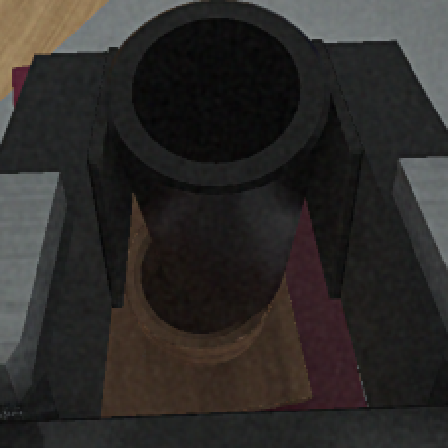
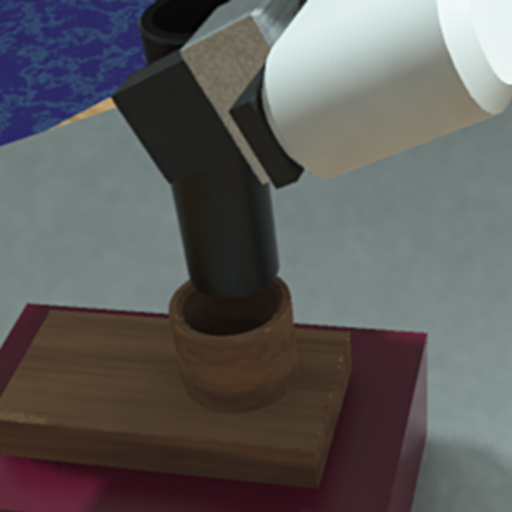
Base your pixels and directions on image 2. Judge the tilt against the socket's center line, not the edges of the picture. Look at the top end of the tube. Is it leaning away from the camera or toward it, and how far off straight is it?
Toward the camera, 2 degrees
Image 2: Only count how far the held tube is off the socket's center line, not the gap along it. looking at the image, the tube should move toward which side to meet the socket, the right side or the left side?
the left side
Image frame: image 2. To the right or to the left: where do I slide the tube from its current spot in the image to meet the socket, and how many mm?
To the left, 3 mm
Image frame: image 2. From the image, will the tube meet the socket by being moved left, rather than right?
Yes
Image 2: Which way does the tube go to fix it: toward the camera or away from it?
Toward the camera, 5 mm.
